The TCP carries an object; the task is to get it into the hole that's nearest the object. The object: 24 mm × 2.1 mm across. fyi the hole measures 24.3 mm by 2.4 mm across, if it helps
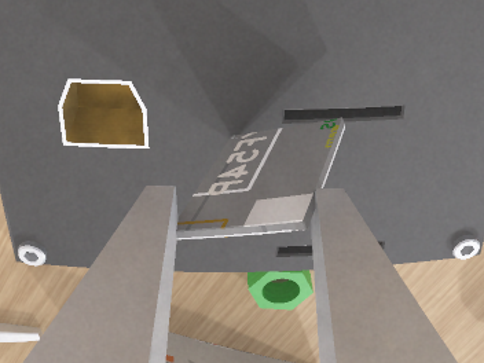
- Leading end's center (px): (287, 131)
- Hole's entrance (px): (344, 114)
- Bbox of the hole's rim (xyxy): [284, 107, 402, 121]
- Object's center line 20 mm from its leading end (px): (257, 189)
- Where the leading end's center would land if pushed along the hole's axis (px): (285, 120)
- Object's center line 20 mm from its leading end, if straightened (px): (296, 194)

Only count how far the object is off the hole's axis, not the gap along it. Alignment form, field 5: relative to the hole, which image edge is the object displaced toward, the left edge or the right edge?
Left edge

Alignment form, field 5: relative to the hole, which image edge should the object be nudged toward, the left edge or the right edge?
Right edge

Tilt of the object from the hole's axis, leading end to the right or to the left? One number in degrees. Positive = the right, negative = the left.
19

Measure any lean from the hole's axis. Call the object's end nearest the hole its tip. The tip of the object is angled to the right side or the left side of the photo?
It is angled to the right side.

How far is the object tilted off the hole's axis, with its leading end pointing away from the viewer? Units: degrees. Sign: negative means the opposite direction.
6

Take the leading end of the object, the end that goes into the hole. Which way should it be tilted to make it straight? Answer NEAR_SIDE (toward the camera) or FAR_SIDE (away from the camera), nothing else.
NEAR_SIDE

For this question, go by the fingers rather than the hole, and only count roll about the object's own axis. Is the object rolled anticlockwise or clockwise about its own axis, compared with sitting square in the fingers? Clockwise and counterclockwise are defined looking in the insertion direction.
Anticlockwise

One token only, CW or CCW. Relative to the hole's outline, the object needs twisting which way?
CW

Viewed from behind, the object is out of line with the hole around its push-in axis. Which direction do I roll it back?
Clockwise
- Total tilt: 20°
